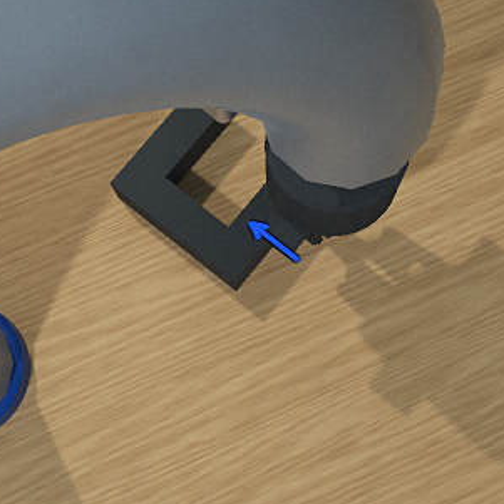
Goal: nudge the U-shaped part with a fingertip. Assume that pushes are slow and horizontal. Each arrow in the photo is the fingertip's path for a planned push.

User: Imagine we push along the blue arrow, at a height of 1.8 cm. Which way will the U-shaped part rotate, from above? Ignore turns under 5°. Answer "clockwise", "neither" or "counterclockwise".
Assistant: neither

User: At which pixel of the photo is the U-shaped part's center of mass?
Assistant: [211, 194]
